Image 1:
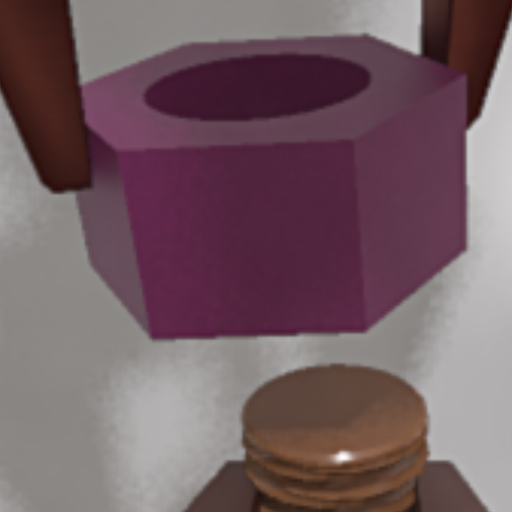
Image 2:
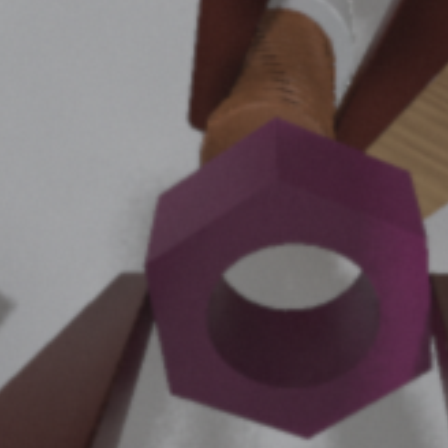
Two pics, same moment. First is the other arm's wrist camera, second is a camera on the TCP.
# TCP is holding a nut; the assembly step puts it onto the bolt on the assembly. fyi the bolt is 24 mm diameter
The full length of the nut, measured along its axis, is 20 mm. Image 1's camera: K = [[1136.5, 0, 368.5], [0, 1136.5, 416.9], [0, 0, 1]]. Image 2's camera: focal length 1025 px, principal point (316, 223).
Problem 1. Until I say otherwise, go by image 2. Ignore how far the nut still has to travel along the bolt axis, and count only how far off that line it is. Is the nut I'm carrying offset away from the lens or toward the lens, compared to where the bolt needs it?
It's offset away from the lens.
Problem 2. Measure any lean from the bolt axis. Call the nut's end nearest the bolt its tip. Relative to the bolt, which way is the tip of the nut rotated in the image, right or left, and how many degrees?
Left, 3 degrees
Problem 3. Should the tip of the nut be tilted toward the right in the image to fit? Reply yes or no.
yes
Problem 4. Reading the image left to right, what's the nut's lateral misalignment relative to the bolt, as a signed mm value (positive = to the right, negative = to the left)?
+5.2 mm
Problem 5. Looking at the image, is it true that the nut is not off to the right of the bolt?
No
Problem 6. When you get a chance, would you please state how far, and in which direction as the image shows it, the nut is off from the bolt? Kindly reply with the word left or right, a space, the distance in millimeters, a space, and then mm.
right 5.2 mm
